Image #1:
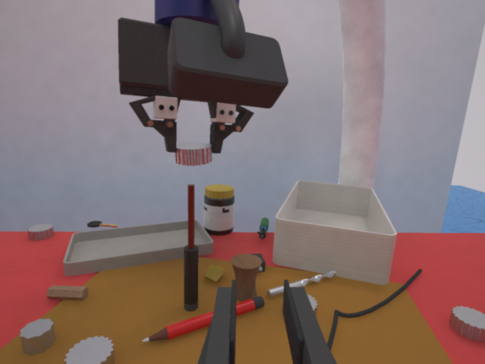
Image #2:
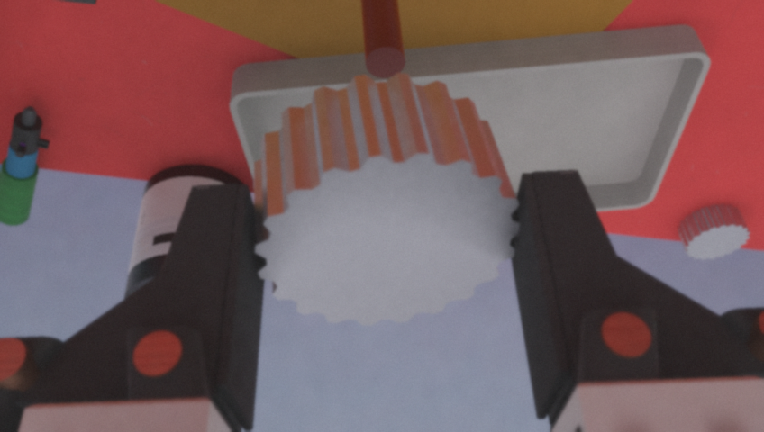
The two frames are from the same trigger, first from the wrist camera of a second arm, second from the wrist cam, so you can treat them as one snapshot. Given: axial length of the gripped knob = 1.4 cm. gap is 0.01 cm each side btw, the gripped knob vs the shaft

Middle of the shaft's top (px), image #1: [191, 184]
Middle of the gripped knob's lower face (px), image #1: [194, 161]
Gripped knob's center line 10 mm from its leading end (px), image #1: [193, 150]
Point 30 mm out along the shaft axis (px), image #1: [191, 152]
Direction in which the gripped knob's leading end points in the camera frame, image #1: [0.01, 0.95, 0.32]
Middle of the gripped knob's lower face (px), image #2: [376, 171]
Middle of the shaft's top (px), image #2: [385, 63]
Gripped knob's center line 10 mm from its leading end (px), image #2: [386, 227]
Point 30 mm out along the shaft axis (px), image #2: [400, 217]
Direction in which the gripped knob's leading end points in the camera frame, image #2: [-0.14, -0.74, 0.65]
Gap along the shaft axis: 21.9 mm
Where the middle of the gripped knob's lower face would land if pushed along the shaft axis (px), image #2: [368, 65]
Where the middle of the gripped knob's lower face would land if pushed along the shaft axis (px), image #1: [194, 184]

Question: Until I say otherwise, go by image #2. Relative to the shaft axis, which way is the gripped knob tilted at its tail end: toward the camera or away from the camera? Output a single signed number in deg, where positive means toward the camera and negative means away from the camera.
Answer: 4

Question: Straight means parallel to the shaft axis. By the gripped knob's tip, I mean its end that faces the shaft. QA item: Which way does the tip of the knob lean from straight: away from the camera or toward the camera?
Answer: The tip leans 4° away from the camera.

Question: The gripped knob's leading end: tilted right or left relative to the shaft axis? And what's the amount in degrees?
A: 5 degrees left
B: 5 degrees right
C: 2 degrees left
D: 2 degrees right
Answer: A

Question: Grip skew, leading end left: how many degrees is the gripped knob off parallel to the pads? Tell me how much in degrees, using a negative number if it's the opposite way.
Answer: 6

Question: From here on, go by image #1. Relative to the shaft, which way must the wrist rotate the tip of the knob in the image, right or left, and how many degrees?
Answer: Left, 3 degrees

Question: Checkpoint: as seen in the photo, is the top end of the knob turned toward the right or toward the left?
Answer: left

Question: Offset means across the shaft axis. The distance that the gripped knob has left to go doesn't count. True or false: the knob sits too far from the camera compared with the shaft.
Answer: True

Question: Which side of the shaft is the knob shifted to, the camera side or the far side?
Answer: The far side, 0.7 mm.
